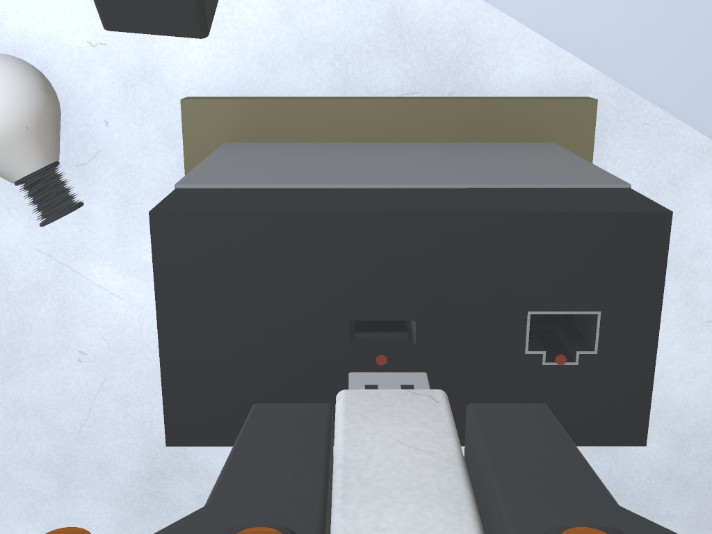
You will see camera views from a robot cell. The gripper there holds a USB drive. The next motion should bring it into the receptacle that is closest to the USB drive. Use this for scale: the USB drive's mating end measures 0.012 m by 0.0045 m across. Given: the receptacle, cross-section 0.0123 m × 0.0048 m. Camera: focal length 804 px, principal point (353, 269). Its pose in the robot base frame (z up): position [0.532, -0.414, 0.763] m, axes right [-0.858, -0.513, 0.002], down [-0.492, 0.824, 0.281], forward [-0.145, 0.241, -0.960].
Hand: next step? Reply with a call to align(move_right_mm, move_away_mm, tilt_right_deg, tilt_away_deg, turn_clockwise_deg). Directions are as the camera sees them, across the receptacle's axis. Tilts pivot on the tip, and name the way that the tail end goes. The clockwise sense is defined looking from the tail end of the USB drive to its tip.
align(-0.1, 0.1, 0, 0, 0)
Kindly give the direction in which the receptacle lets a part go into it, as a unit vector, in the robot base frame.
[0.00, 0.00, -1.00]
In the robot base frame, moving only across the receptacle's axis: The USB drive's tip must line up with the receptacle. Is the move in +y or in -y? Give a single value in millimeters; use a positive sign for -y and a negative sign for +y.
-0.1
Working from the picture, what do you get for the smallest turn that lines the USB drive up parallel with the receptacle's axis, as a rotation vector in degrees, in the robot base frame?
[0, 0, 0]
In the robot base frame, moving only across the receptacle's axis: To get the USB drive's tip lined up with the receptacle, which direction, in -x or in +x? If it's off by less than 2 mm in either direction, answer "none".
none
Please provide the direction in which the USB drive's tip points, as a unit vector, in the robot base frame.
[0.00, 0.00, -1.00]
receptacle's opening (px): (381, 332)
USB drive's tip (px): (387, 385)
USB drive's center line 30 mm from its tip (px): (398, 491)
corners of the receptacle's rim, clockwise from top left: (347, 320), (415, 320), (415, 345), (347, 345)
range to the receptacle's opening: 14.7 cm
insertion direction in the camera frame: [0.00, -0.28, 0.96]
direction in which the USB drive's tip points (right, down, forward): [0.00, -0.28, 0.96]
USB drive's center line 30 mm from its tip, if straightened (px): (398, 491)
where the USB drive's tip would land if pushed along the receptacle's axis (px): (382, 332)
